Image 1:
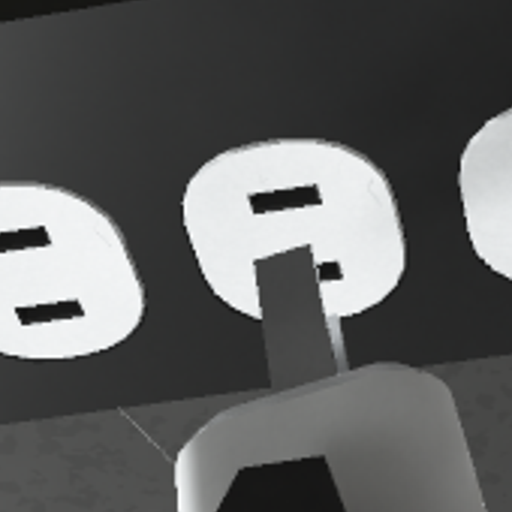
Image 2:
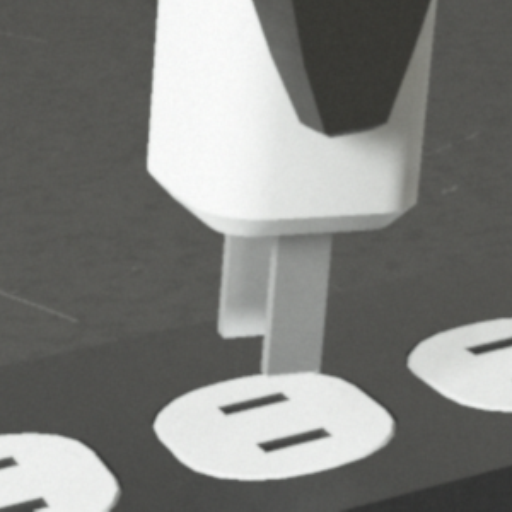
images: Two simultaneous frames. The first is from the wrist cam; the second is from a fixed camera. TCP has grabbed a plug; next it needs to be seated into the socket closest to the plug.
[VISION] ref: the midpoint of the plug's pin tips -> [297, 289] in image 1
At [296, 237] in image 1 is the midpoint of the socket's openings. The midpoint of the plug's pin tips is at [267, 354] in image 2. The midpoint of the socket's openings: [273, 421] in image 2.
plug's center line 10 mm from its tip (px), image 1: [312, 371]
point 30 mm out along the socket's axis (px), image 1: [293, 496]
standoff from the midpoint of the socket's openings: 8 mm
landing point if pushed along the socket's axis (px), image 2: [273, 418]
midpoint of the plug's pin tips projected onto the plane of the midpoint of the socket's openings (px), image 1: [298, 232]
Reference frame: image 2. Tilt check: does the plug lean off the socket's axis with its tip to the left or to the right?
left
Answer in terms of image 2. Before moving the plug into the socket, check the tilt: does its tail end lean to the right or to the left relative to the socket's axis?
right
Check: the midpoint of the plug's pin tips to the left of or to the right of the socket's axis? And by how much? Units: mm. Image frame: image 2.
0 mm
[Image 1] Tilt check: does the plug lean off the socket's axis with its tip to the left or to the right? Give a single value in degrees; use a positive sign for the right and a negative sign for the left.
-9.4
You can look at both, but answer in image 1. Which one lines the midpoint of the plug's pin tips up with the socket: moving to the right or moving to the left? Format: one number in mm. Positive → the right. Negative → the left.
0
